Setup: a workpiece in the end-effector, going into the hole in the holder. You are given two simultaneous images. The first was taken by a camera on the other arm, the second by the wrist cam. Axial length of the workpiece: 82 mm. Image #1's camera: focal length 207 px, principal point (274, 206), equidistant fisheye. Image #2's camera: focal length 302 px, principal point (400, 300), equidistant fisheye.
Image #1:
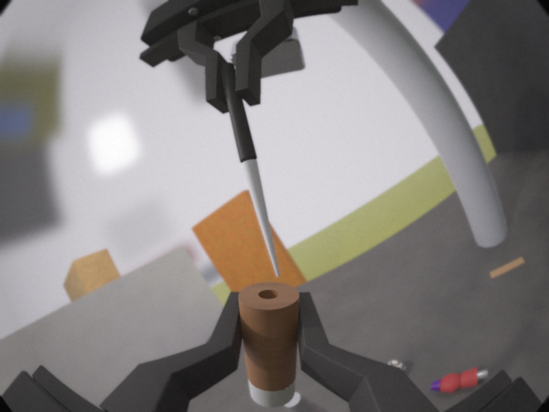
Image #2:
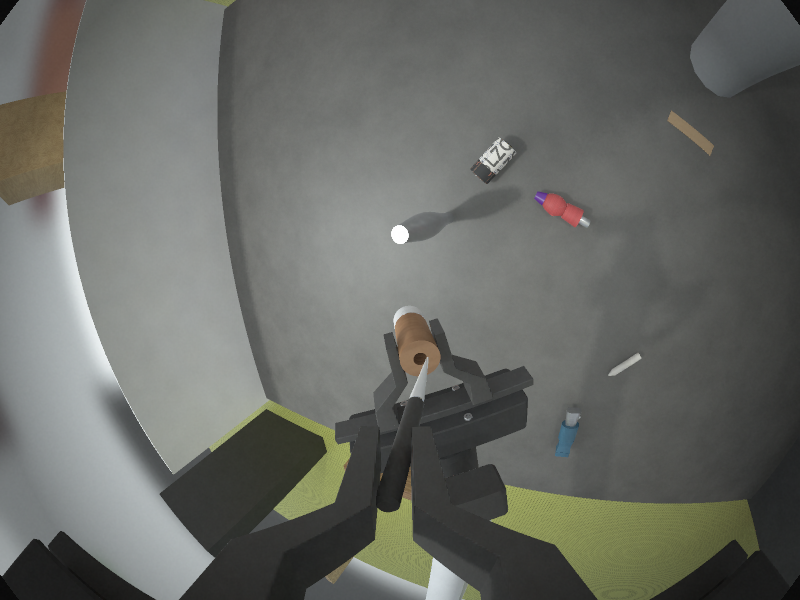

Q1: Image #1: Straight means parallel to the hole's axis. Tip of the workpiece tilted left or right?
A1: Right
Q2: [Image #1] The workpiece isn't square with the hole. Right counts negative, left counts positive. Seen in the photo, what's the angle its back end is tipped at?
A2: 13°
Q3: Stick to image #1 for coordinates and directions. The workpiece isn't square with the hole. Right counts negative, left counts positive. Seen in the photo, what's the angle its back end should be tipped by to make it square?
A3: -13°
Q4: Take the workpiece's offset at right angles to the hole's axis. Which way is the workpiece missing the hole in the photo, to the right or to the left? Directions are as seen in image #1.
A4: It's missing it to the right.
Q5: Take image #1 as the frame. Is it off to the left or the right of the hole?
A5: right
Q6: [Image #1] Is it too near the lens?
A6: No
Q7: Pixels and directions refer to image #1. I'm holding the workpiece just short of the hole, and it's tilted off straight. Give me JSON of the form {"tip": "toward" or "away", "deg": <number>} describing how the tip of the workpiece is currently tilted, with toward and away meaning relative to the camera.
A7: {"tip": "toward", "deg": 8}
